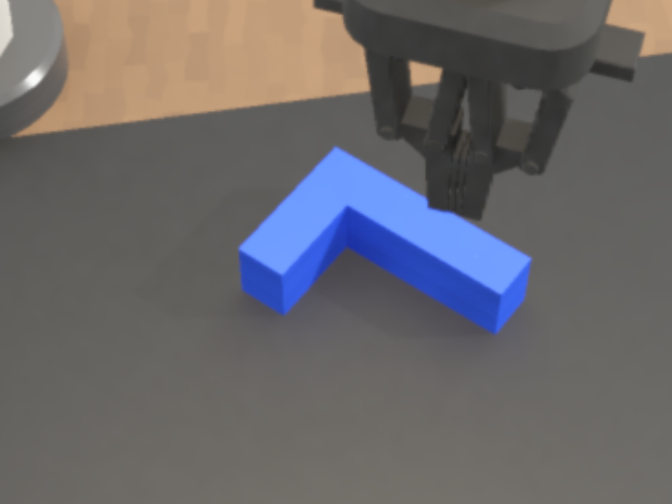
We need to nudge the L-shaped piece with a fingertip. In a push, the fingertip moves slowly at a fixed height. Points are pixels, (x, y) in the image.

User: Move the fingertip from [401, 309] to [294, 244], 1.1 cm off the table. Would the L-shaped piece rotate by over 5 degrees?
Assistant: Yes.
